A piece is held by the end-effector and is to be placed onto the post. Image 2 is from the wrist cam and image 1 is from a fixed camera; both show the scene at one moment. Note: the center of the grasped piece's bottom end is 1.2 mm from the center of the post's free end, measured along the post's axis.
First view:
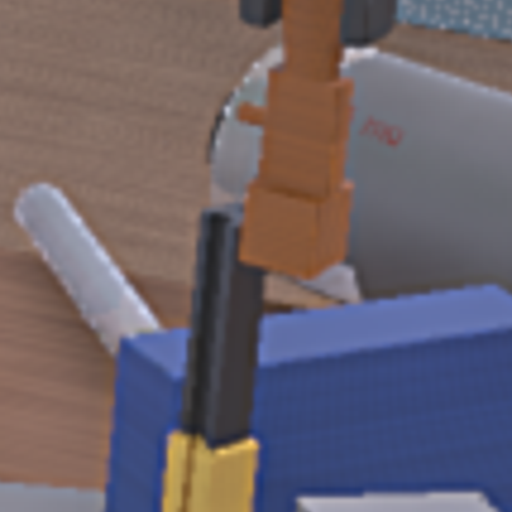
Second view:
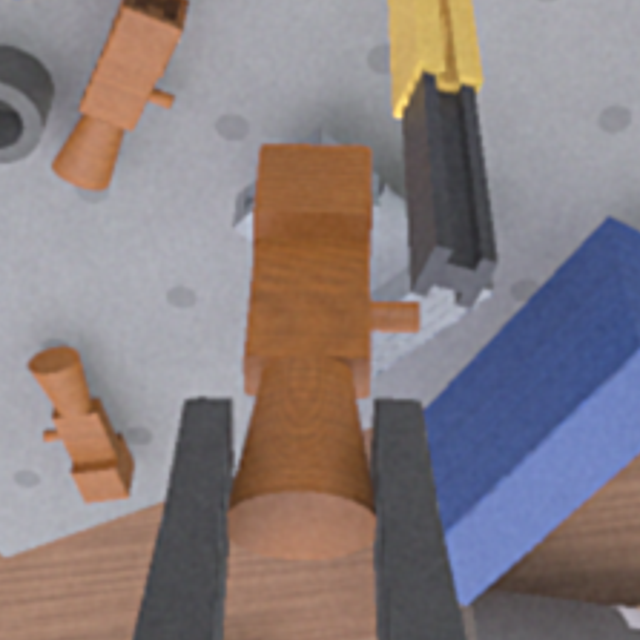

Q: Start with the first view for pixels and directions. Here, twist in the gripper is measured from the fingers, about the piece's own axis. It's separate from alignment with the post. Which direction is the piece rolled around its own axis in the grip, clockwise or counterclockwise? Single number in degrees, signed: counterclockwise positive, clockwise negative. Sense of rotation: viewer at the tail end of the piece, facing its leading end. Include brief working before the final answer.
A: Across its leading end, its midline runs from (255, 249) to (328, 270)
Square in the fingers, that would run from (255, 249) to (328, 270)
So it's rolled about 0°
=> 0
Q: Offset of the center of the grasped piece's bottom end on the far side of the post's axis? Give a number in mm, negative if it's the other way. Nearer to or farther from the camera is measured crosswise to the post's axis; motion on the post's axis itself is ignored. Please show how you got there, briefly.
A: The first view: leading end at (292, 259), post at (236, 213)
The second view: leading end at (314, 187), post at (454, 278)
Let g be the gap along the axis, d the offset away from the first view's camera, and s the offset to the right in the first view
s ≈ 10.0 mm
In the first view it looks -6.5 mm out along the axis: 0.94 g + 0.35 d = -6.5
In the second view it looks -12.5 mm out along the axis: 0.67 g + 0.71 d + 0.22 s = -12.5
Solving: g = 1.2 mm, d = -21.9 mm
=> -21.9
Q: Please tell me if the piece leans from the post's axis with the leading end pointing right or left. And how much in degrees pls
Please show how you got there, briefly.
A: Leading end at (292, 259)
30 mm back along its center line: (310, 85)
If it were straight, that would be at (310, 85)
The difference has a component of 0.2 px left
At about 6.25 px/mm, that's 0.2 / 6.25 = 0.0 mm
Its tail end leans asin(0.0 / 30) = 0° that way
=> 0 degrees
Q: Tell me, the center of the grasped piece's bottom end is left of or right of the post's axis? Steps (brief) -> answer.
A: Leading end at (292, 259), post at (236, 213)
Gap along the axis ≈ 1.2 mm
Pushed straight on, it lands at (291, 266)
Its miss has a component of 60.0 px right
Scale that way ≈ 6.01 px/mm
Offset = 60.0 / 6.01 = 10.0 mm
=> right
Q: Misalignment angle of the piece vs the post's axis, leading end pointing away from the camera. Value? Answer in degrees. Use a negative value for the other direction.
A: 0
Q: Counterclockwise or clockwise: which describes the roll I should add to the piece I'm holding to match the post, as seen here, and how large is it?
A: Clockwise, 18°.
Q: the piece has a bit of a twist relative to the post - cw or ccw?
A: ccw
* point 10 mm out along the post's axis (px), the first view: (242, 158)
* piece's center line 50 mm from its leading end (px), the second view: (301, 520)
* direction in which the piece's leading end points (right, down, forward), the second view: [0.00, -0.62, 0.79]
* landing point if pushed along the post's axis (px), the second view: (315, 181)
